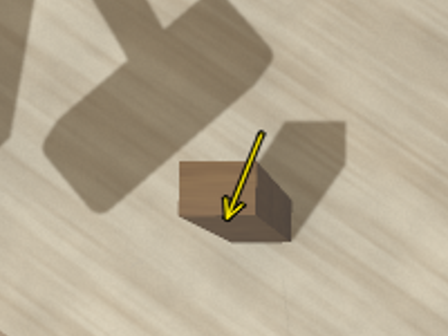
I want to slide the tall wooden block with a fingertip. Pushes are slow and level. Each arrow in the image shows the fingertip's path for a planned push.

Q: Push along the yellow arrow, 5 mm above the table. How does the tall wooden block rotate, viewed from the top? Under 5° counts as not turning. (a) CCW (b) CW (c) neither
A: a
